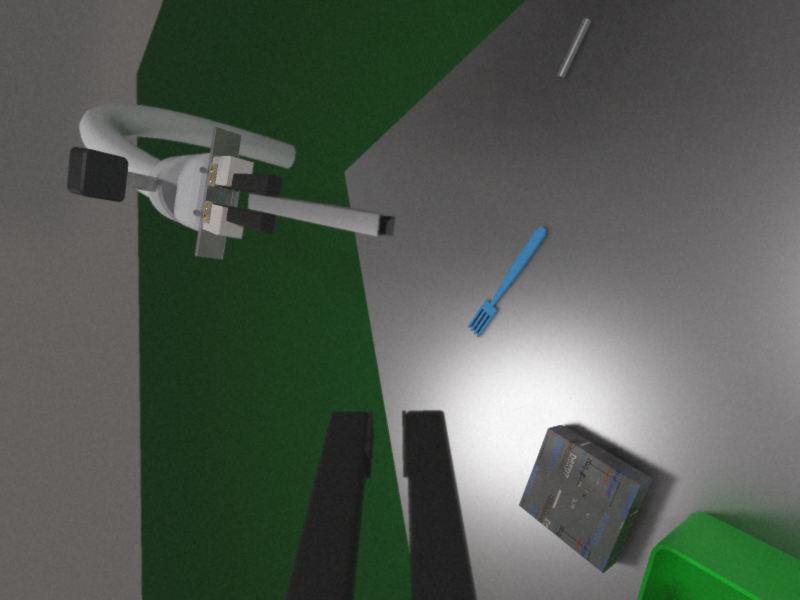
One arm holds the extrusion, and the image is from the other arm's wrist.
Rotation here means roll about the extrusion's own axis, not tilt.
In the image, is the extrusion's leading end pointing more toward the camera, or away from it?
Toward

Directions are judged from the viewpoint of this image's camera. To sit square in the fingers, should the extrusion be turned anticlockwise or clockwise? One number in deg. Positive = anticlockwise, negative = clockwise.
-8
